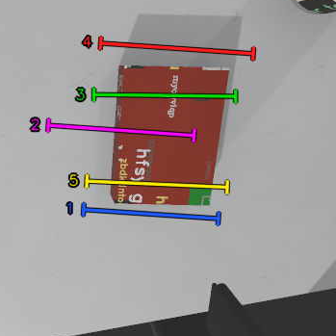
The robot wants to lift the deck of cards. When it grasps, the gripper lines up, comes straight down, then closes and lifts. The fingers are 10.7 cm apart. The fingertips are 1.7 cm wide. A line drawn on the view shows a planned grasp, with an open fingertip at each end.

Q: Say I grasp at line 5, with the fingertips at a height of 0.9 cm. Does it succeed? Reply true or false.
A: true
